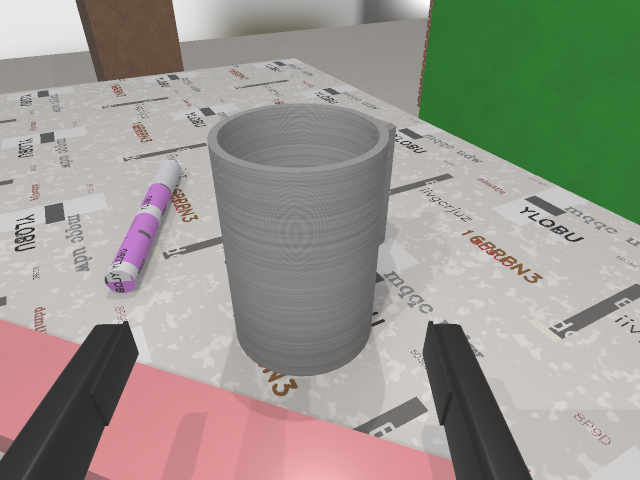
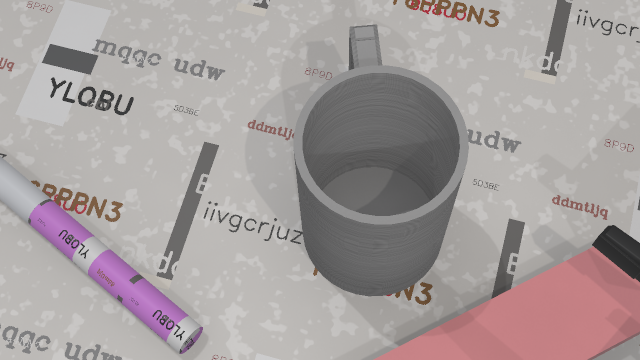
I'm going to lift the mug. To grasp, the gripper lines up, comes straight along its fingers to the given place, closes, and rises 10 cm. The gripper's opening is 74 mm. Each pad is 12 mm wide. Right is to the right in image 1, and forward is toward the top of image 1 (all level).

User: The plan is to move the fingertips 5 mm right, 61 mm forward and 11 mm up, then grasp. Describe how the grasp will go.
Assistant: It slips out as the fingers close.

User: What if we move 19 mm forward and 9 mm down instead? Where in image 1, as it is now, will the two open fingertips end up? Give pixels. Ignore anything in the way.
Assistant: (162, 310) and (409, 310)
